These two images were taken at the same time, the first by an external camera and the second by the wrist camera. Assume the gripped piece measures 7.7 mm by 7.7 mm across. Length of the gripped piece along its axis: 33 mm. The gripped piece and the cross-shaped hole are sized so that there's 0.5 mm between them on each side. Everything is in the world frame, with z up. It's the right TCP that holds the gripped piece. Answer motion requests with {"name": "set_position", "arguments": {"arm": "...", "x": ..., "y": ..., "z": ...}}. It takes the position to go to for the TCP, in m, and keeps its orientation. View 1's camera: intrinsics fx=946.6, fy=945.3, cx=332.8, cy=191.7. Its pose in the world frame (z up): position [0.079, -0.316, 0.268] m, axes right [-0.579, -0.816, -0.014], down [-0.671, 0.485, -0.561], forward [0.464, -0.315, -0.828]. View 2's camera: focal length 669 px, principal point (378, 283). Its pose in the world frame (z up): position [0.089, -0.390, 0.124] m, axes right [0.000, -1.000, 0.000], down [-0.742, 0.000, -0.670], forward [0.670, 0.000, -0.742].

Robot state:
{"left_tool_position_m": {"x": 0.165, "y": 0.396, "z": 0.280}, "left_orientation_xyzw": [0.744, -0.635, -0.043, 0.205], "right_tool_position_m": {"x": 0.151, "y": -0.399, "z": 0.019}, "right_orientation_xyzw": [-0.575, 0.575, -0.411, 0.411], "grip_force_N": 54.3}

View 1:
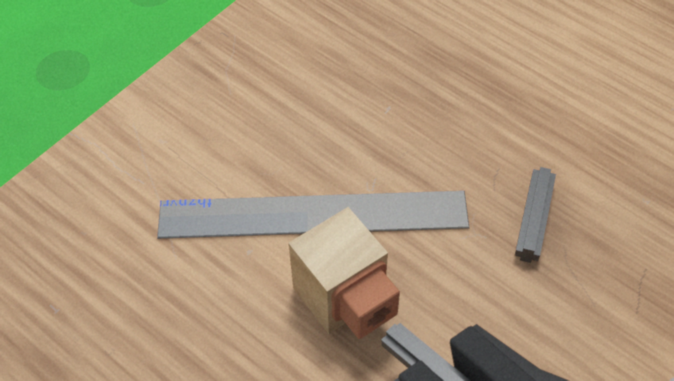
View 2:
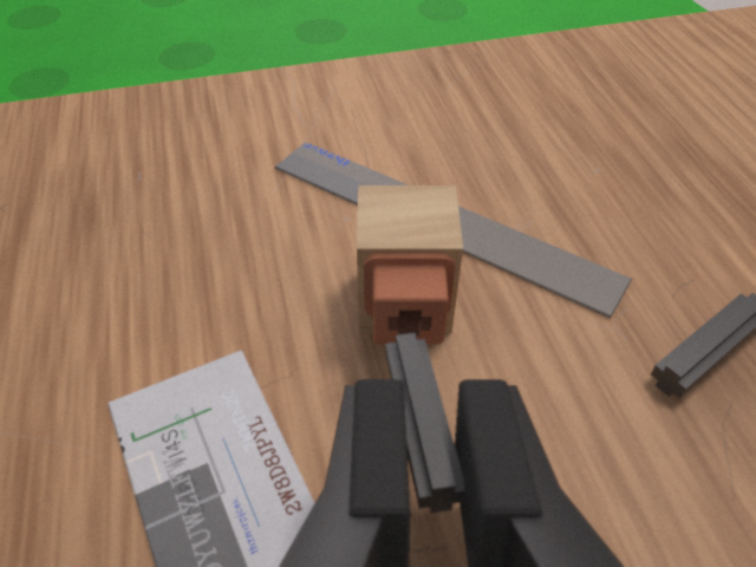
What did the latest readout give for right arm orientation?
[-0.575, 0.575, -0.411, 0.411]

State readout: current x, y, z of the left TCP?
{"x": 0.165, "y": 0.396, "z": 0.280}

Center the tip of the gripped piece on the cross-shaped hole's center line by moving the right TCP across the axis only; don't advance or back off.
{"name": "set_position", "arguments": {"arm": "right", "x": 0.151, "y": -0.400, "z": 0.018}}

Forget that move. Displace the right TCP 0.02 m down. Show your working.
Now at {"x": 0.151, "y": -0.399, "z": 0.019}
Move by {"x": 0.000, "y": 0.000, "z": -0.020}
x: 0.151 + 0.000 = 0.151
y: -0.399 + 0.000 = -0.399
z: 0.019 - 0.020 = -0.001
=> {"name": "set_position", "arguments": {"arm": "right", "x": 0.151, "y": -0.399, "z": -0.001}}
